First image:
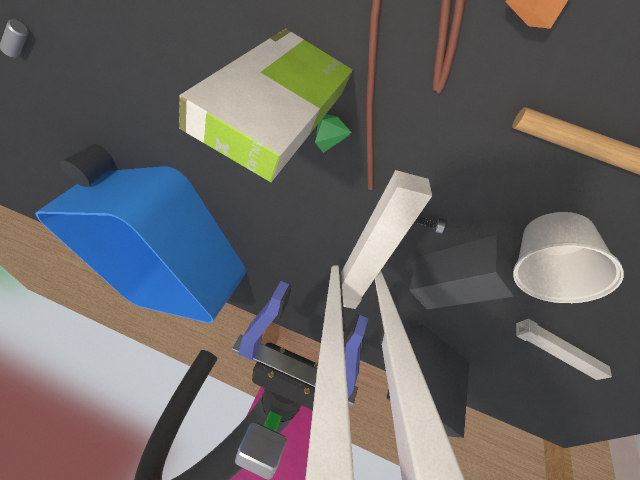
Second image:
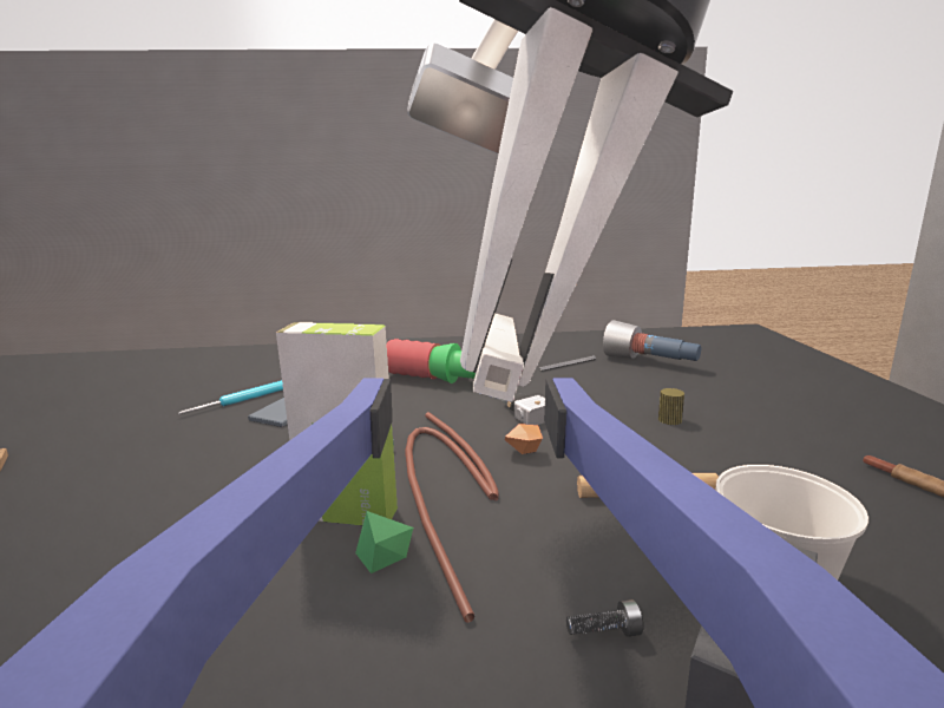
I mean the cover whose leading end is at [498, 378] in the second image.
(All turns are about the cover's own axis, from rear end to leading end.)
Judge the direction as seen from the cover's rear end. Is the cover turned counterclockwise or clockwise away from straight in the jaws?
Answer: Clockwise

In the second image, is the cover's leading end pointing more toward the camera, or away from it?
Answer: Toward

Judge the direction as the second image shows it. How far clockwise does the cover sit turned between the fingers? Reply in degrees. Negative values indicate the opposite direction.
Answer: -5

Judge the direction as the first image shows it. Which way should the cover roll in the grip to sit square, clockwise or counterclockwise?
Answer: Counterclockwise
